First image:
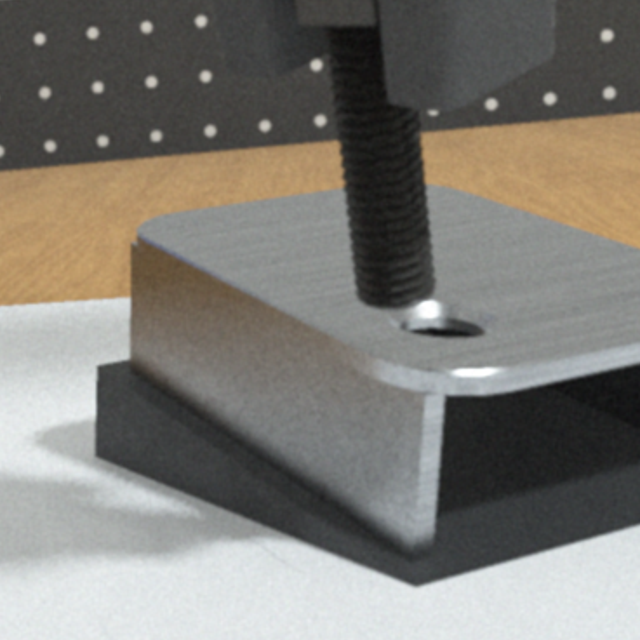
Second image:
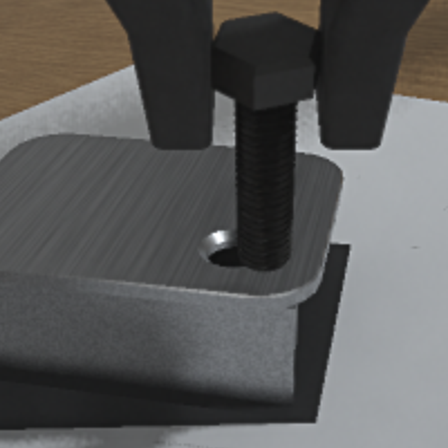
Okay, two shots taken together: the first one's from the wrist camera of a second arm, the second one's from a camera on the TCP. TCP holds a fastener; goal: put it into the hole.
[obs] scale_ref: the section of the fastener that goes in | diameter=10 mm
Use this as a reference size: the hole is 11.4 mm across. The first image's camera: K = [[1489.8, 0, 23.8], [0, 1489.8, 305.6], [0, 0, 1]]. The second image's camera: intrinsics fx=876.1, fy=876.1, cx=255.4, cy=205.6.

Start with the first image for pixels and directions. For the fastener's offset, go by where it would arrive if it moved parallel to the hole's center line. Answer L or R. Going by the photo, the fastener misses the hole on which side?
L
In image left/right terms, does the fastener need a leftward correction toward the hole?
No
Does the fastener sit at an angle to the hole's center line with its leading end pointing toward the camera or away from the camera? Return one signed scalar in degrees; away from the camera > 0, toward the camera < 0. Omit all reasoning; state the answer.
11
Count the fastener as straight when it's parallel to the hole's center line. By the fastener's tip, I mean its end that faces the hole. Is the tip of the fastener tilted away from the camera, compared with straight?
Yes
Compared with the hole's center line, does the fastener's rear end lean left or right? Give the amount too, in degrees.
left, 8°
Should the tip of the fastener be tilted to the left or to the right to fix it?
The tip should be tilted to the left.
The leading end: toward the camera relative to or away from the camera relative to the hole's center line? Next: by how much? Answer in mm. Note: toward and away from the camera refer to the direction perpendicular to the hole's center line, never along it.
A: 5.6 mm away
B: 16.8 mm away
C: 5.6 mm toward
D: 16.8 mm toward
D
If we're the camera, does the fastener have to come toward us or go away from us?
away from us
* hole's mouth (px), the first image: (443, 319)
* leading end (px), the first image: (396, 292)
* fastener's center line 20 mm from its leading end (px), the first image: (380, 145)
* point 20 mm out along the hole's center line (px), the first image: (454, 176)
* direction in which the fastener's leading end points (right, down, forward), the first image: [0.21, 0.87, 0.44]
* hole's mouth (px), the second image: (234, 247)
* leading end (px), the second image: (264, 254)
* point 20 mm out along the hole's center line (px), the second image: (233, 157)
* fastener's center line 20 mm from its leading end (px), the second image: (265, 167)
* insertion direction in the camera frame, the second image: [0.00, 0.88, 0.47]
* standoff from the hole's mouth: 8.9 mm
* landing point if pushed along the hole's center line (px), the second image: (264, 295)
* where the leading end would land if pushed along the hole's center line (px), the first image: (391, 359)
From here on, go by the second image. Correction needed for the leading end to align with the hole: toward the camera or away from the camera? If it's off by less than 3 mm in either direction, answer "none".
away
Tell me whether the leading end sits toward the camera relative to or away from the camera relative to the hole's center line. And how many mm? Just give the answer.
toward, 17.0 mm
